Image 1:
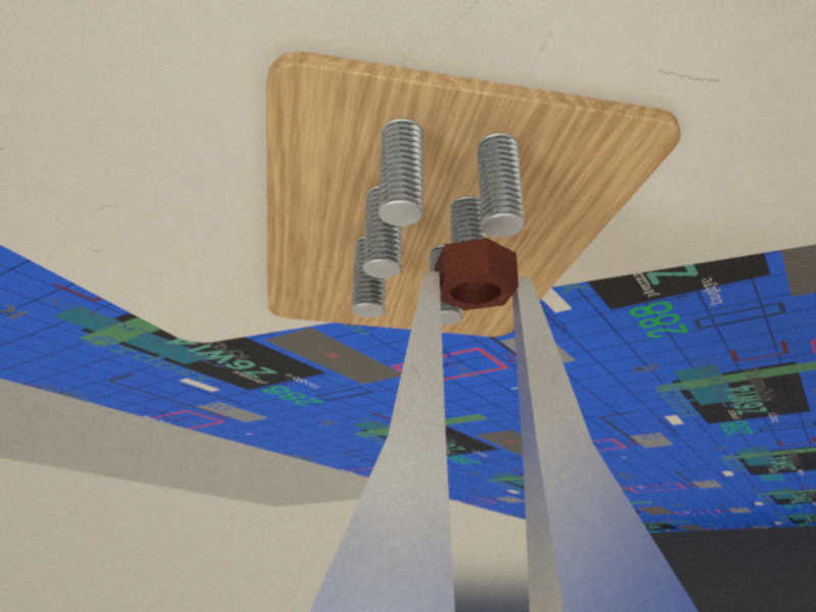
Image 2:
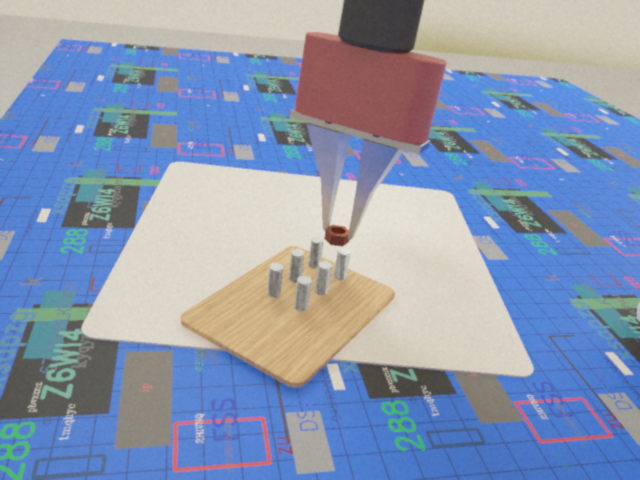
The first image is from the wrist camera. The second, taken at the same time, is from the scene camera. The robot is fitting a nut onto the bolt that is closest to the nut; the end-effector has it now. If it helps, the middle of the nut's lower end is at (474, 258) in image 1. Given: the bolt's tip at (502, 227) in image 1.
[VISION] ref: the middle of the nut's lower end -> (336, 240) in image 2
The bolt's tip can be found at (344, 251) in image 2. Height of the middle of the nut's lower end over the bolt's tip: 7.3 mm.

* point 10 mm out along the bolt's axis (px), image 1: (504, 266)
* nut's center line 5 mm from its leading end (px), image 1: (475, 278)
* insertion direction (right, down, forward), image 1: [0.01, -0.90, 0.43]
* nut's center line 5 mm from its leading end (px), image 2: (337, 234)
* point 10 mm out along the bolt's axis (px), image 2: (346, 239)
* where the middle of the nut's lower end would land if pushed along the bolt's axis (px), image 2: (335, 249)
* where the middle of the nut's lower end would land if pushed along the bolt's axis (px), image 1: (473, 230)
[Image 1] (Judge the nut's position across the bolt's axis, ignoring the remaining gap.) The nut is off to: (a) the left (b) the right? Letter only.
a
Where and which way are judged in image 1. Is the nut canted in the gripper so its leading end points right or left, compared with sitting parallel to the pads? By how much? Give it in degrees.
0°
